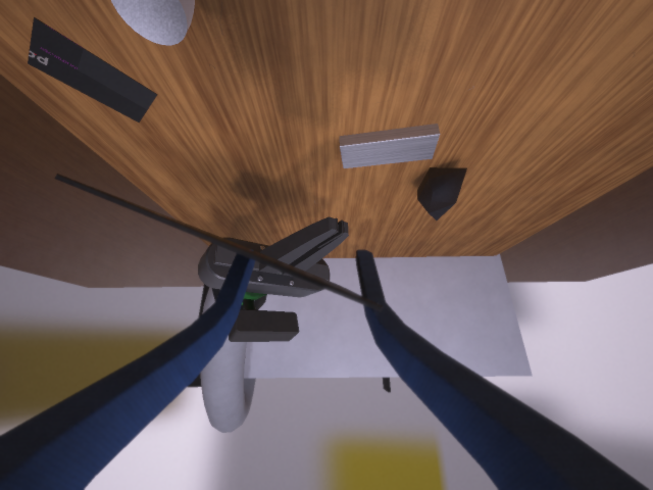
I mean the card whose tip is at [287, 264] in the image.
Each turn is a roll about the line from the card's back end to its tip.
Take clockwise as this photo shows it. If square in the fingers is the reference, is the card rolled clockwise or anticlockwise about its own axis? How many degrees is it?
clockwise, 22 degrees
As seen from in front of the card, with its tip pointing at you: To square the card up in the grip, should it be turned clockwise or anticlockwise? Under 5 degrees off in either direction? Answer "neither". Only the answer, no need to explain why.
clockwise
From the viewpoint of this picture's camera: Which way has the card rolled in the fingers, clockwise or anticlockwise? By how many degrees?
clockwise, 22 degrees
